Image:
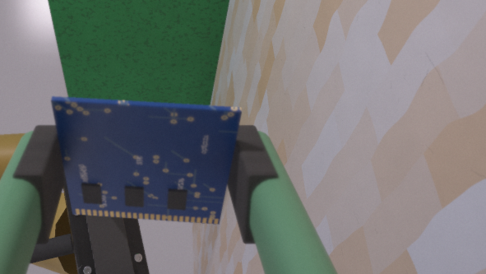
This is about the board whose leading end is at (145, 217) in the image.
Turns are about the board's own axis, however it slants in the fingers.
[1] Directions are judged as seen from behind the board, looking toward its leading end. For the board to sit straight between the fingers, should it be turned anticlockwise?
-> Yes
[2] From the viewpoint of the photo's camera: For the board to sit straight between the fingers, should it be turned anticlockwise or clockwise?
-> Anticlockwise
